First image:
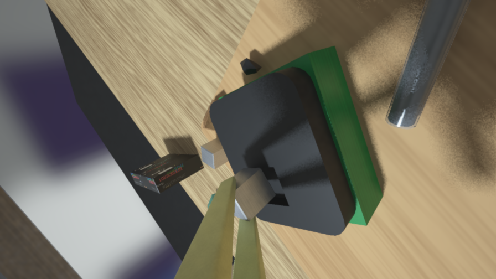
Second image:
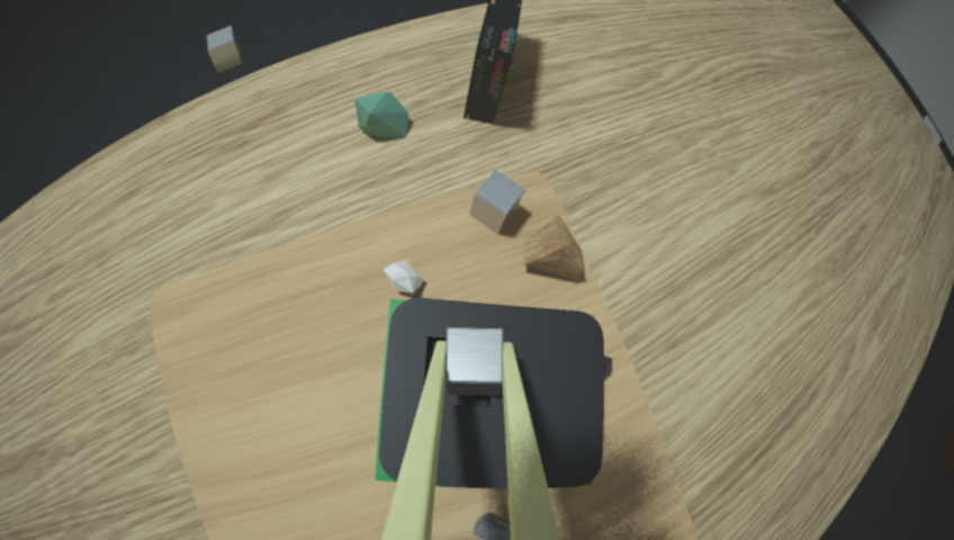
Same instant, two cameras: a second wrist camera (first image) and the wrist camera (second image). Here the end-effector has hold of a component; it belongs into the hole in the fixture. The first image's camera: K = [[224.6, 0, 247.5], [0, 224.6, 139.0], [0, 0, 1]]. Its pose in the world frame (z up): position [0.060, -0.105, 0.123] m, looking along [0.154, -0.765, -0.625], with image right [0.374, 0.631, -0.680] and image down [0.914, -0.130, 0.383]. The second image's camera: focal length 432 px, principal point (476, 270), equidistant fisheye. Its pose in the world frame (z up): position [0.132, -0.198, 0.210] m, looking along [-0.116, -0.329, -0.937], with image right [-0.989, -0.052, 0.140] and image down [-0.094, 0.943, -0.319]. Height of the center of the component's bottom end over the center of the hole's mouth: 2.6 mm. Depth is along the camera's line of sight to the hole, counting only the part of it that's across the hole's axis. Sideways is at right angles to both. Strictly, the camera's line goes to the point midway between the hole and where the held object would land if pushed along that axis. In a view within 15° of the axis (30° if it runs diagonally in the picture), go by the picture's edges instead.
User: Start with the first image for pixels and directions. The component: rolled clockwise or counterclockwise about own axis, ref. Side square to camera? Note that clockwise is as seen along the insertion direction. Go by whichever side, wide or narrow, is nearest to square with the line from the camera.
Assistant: clockwise
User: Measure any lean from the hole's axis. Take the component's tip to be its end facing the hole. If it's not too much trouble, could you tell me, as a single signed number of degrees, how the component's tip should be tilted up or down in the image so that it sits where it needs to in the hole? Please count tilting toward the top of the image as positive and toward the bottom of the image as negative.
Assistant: -4°
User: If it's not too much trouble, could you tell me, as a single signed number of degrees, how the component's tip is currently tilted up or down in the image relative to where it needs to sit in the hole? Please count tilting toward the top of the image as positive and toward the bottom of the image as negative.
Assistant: +4°
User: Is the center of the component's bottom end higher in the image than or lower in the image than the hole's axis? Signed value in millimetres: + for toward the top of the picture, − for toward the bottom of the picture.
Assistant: 5.7
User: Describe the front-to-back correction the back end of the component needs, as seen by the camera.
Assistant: Leaning toward the camera
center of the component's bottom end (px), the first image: (259, 180)
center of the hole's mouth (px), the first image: (266, 186)
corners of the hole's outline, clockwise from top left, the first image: (245, 168), (273, 167), (289, 206), (259, 202)
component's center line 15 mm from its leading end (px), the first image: (243, 195)
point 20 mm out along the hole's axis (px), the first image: (245, 203)
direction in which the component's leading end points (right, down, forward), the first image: [0.70, -0.52, 0.49]
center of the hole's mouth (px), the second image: (458, 371)
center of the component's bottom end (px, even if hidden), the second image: (474, 371)
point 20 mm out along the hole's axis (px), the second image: (463, 366)
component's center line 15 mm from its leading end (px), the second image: (474, 361)
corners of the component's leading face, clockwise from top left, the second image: (451, 348), (497, 349), (497, 393), (450, 392)
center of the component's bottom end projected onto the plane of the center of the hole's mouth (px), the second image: (473, 371)
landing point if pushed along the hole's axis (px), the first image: (262, 178)
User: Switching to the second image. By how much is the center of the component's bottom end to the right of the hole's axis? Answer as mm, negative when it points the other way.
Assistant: 6.1
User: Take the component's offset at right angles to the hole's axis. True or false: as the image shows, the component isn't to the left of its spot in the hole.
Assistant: True
